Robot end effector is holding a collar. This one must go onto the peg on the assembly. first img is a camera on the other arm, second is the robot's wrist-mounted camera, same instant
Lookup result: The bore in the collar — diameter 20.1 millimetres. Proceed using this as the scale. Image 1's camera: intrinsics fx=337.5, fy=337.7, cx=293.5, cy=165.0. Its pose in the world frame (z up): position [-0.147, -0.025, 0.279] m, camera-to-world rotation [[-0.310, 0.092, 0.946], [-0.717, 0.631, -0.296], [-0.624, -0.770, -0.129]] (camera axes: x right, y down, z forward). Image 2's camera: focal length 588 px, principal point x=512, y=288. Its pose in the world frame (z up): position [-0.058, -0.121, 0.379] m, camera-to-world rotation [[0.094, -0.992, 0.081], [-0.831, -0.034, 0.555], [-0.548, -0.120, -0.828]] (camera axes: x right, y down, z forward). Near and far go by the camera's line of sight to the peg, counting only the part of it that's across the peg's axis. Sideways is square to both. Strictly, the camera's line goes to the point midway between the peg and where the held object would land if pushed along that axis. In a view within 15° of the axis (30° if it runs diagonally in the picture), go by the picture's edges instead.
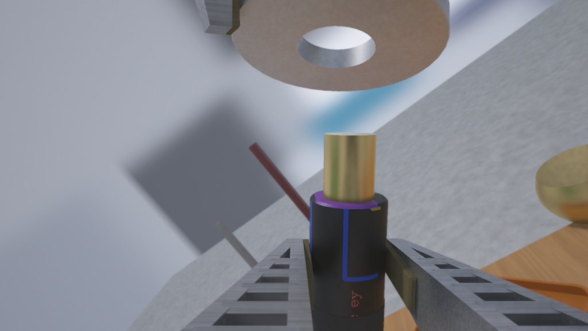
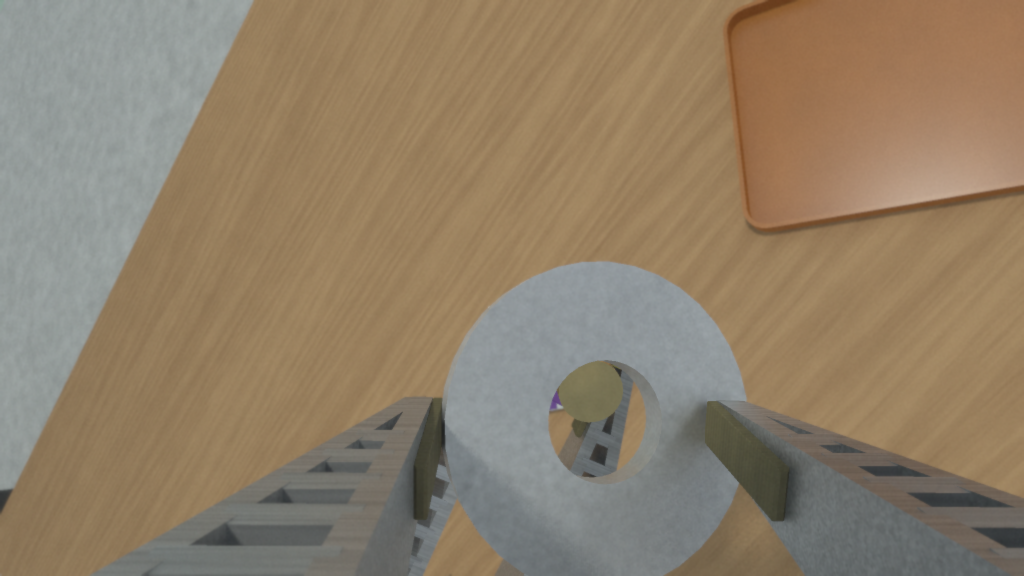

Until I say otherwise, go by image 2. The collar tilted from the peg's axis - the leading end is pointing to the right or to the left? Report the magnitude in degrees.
18° left

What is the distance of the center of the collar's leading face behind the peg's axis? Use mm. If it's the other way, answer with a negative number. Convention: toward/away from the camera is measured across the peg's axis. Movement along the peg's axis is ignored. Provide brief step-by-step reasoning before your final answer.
Image 2: leading end at x=593, y=418, peg at x=591, y=391
Image 1: leading end at x=335, y=49, peg at x=350, y=133
Let g be the gap along the axis, d the offset away from image 2's camera, and s the offset to the right in image 2
s ≈ -1.8 mm
In image 2 it looks 4.2 mm out along the axis: 0.36 g + 0.93 d + 0.02 s = 4.2
In image 1 it looks 21.6 mm out along the axis: 1.0 g - 0.03 d + 0.05 s = 21.6
Solving: g = 21.6 mm, d = -3.8 mm
=> -3.8

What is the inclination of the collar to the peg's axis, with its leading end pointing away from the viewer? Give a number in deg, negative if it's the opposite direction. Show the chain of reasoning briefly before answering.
Leading end at x=593, y=418
10 mm back along its center line: x=616, y=424
If it were straight, that would be at x=603, y=441
The difference has a component of 9.0 px toward the viewer
At about 5.98 px/mm, that's 9.0 / 5.98 = 1.5 mm
Its back end leans asin(1.5 / 10) = 9° that way, so its leading end points away from the viewer
=> 9
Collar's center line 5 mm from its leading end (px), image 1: x=336, y=31
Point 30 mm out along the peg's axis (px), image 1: x=352, y=13
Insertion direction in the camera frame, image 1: [0.00, 0.99, 0.15]
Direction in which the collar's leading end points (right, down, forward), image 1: [-0.08, 0.98, -0.19]
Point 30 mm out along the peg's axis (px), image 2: x=621, y=452
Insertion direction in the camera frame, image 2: [-0.03, -0.16, 0.99]
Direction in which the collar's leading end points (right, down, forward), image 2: [-0.24, 0.12, 0.96]
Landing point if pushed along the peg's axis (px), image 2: x=575, y=379
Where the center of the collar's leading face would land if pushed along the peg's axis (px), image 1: x=334, y=133
